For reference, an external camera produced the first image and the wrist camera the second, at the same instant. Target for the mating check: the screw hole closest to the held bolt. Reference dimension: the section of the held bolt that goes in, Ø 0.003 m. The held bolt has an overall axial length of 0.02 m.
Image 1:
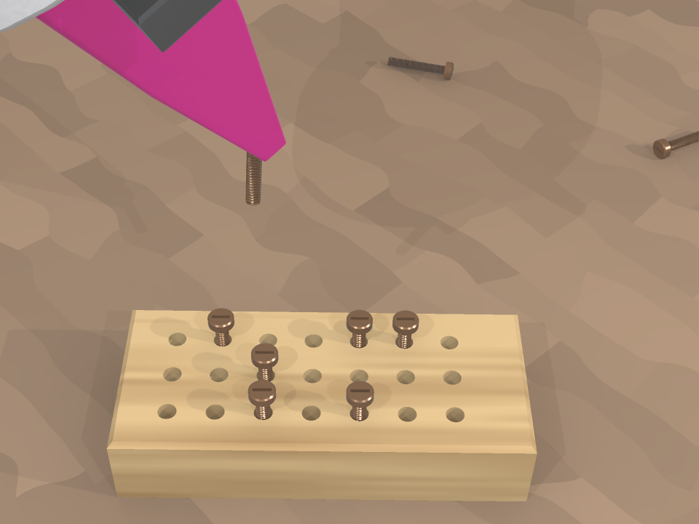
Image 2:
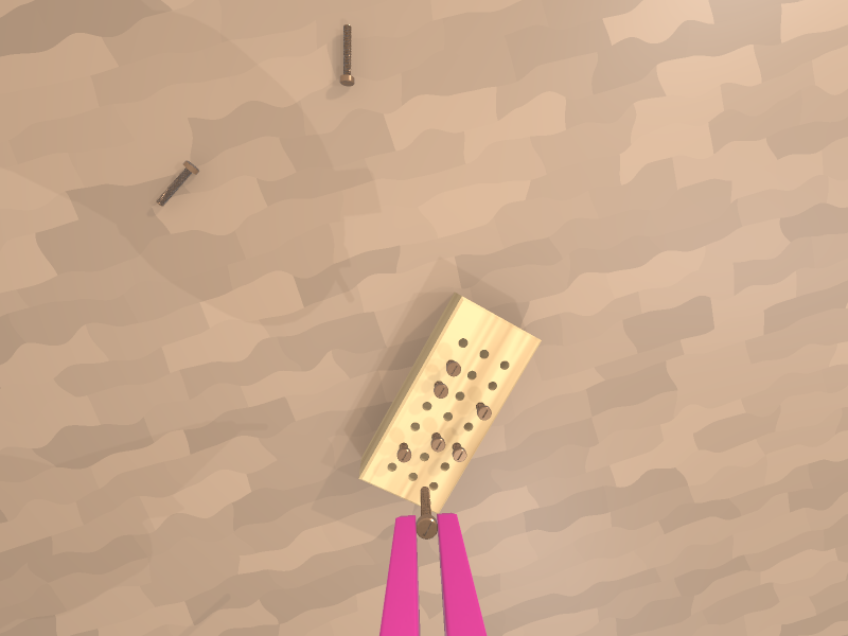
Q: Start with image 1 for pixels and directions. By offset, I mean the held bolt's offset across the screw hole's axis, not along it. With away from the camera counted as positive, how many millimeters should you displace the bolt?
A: 0.7 mm
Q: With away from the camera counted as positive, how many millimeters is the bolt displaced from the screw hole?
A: -0.7 mm
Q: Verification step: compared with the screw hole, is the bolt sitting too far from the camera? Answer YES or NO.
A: NO
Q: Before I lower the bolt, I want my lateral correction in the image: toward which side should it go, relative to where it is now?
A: The right.
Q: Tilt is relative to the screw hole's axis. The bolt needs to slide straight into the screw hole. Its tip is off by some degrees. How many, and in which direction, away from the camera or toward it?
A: 6 degrees, toward the camera.
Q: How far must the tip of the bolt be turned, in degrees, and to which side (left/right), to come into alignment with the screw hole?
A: 4 degrees, right
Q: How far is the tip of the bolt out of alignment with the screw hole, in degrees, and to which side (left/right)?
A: 4 degrees, left
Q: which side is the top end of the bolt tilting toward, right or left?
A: right
